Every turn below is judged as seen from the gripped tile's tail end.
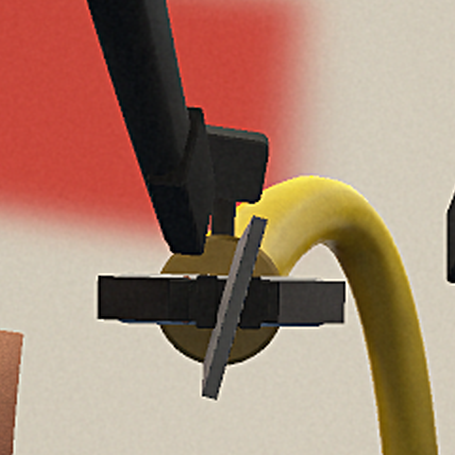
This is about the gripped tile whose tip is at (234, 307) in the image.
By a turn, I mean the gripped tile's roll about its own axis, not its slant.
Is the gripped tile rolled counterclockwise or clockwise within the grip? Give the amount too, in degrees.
counterclockwise, 14.9°

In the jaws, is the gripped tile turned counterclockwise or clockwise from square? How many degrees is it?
counterclockwise, 14.9°
